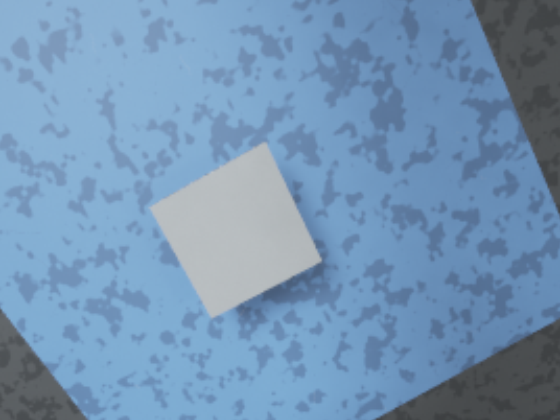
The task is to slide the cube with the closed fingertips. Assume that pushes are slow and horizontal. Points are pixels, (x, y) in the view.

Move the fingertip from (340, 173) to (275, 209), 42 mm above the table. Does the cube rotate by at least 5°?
No
